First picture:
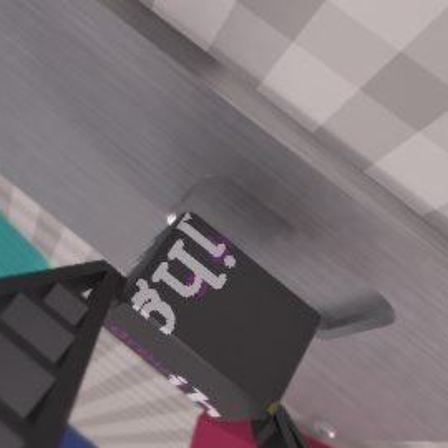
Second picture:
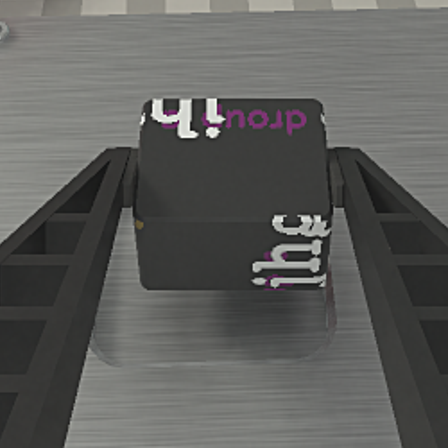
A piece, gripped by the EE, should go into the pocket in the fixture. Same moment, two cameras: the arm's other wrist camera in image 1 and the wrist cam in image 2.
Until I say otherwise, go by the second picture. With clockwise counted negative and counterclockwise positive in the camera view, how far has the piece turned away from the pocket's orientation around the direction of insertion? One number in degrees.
-2°
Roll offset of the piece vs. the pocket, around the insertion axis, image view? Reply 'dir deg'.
cw 2
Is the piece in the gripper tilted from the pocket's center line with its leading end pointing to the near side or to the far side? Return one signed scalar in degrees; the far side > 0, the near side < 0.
1
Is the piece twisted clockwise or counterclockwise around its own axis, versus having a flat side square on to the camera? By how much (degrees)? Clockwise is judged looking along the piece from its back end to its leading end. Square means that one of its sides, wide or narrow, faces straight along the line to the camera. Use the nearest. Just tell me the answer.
0°
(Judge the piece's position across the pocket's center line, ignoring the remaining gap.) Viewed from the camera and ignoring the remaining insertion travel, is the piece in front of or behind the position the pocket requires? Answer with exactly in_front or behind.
behind
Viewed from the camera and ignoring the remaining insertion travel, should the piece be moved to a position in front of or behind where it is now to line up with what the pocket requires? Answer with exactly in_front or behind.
in_front
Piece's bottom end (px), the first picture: (231, 275)
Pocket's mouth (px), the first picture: (269, 263)
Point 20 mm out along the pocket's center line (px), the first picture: (215, 352)
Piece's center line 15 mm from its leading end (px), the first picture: (190, 340)
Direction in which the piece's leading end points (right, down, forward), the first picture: [0.56, -0.67, 0.49]
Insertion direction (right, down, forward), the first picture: [0.57, -0.68, 0.47]
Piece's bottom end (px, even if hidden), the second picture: (233, 226)
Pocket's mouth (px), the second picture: (210, 264)
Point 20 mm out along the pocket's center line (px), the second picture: (208, 193)
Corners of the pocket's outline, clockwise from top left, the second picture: (106, 188), (313, 182), (332, 353), (89, 360)
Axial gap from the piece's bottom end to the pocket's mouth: 5.1 mm
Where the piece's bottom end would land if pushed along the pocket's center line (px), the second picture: (233, 243)
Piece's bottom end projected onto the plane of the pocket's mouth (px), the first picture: (244, 255)
